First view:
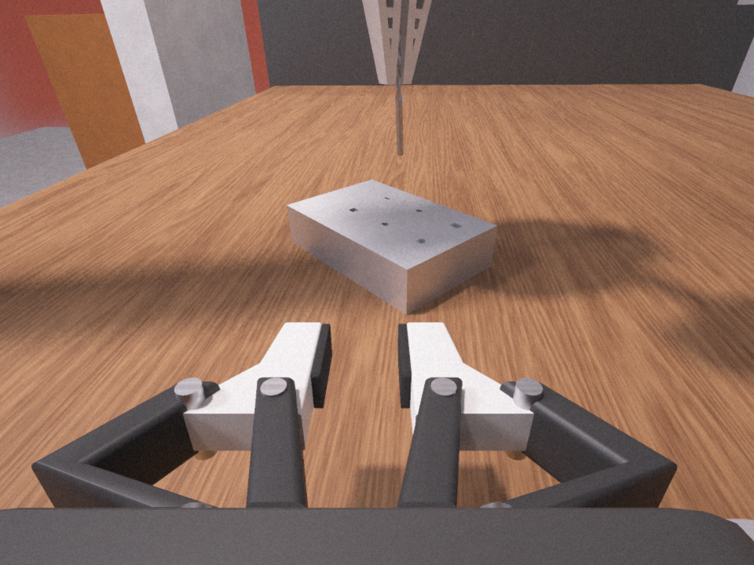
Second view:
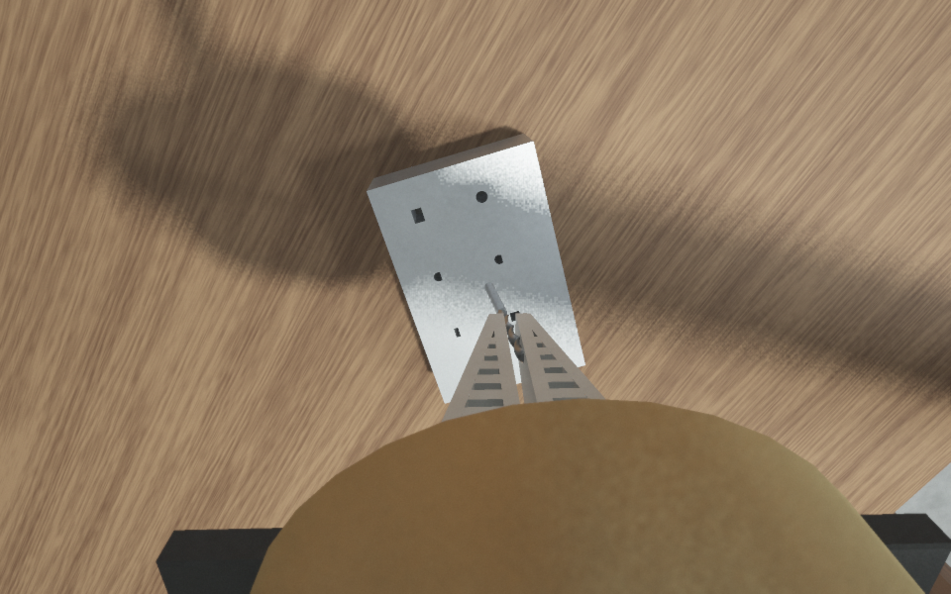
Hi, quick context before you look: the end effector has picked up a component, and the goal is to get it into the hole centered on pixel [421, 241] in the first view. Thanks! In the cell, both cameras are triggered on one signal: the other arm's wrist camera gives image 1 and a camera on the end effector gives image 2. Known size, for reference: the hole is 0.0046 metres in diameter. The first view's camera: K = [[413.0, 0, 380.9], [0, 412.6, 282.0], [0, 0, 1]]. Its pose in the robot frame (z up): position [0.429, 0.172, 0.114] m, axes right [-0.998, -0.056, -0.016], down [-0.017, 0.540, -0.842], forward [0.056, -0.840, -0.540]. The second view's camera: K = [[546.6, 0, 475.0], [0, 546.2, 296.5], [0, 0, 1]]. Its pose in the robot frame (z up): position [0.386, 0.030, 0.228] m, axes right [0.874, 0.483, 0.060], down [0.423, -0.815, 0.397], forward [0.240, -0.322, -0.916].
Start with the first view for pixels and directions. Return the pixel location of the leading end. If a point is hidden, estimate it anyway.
[400, 155]
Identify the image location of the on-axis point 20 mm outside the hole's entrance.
[423, 201]
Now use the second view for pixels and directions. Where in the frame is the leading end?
[489, 286]
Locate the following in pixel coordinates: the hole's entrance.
[481, 196]
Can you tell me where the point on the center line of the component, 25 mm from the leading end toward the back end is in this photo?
[502, 313]
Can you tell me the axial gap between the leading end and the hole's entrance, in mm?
35.2
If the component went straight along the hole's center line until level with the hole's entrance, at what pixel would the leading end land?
[481, 252]
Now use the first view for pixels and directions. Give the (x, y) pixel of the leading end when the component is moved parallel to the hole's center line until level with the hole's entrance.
[399, 223]
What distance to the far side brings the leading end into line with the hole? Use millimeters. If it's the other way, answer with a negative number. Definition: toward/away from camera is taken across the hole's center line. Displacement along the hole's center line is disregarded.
-19.1
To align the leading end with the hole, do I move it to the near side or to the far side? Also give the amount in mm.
19.1 mm to the near side
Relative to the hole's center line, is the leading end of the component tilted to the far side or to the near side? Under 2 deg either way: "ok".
far side
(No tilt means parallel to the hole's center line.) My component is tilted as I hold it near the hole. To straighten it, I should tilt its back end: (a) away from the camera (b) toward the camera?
a
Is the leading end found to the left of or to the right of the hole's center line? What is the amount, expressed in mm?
11.0 mm left
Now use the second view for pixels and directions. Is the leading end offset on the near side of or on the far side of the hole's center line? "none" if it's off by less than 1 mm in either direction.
far side
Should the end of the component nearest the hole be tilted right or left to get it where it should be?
right
